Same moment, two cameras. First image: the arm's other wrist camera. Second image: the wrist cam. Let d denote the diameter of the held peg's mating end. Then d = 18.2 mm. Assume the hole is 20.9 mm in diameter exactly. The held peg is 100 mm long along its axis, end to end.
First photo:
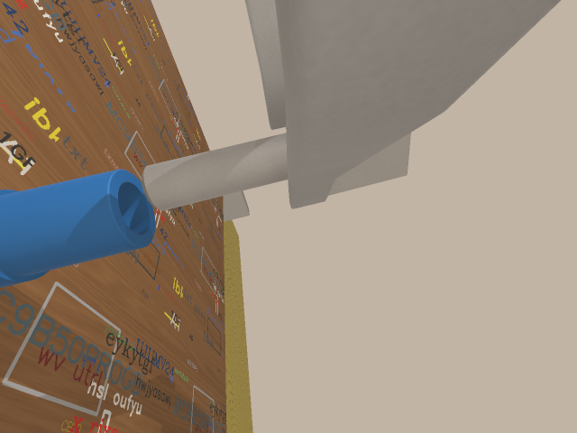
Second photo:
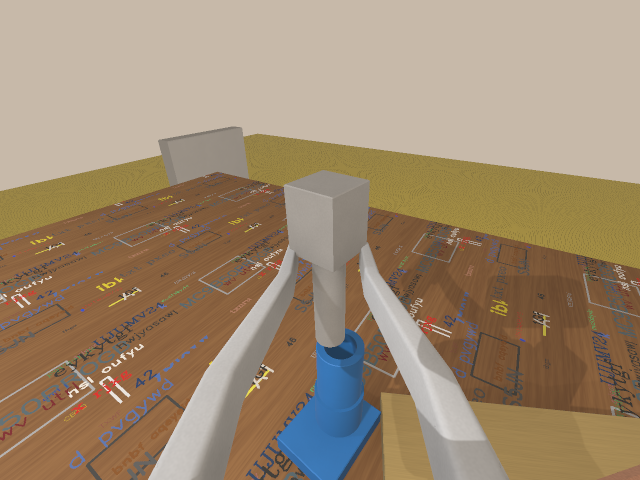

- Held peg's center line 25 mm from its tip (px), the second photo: [329, 306]
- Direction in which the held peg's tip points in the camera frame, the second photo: [0.02, 0.88, 0.48]
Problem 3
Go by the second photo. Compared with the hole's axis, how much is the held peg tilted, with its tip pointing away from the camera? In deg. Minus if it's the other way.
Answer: 0
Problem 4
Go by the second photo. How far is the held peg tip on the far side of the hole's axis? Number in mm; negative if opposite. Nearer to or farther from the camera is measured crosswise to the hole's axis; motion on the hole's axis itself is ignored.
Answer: 0
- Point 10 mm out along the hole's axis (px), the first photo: [161, 202]
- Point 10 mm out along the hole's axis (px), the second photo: [340, 334]
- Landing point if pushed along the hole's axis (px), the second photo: [330, 345]
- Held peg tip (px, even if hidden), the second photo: [330, 337]
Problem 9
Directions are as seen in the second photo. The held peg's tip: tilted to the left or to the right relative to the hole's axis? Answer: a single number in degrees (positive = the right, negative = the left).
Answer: 1
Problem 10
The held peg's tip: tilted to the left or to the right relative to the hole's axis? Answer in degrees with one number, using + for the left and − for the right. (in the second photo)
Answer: -1
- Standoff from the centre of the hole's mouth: 7 mm
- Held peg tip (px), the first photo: [151, 189]
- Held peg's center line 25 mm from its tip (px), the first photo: [214, 174]
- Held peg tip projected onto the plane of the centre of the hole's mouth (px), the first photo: [134, 193]
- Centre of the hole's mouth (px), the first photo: [135, 208]
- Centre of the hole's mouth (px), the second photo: [340, 345]
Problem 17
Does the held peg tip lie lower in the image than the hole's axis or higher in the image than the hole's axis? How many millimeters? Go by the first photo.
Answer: 6 mm higher
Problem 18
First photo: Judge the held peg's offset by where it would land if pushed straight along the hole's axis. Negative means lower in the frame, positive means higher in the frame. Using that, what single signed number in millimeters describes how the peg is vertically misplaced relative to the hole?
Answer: +6 mm
